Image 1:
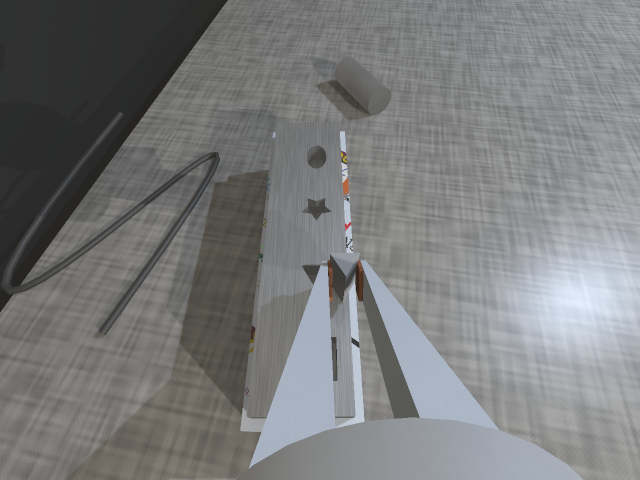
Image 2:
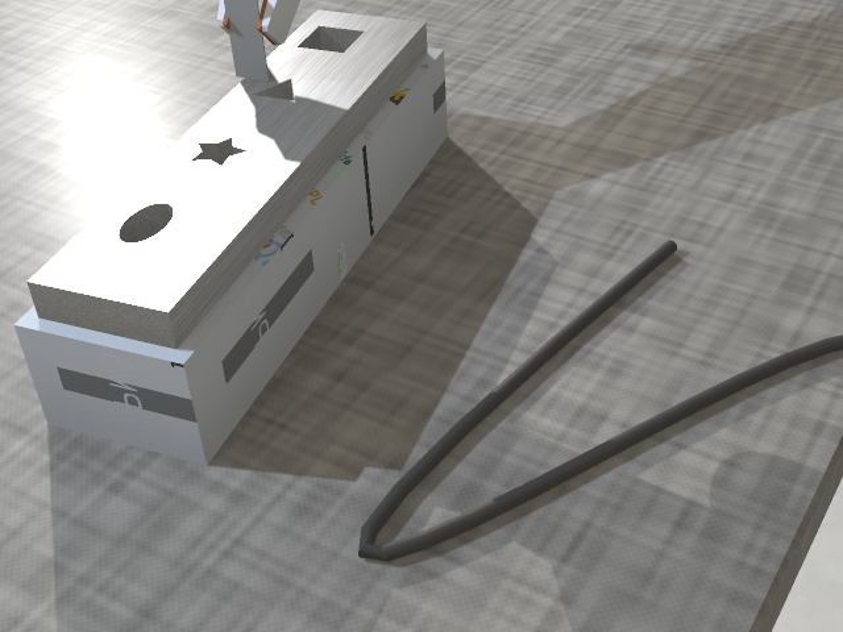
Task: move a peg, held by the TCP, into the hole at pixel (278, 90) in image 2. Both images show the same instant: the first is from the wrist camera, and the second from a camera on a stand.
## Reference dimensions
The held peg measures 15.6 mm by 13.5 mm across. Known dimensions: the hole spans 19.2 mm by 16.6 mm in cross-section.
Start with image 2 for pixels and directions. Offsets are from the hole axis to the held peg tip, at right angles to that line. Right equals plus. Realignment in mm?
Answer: 7.8 mm
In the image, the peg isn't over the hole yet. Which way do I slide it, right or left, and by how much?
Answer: Right, 7.8 mm
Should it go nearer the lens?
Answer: Yes
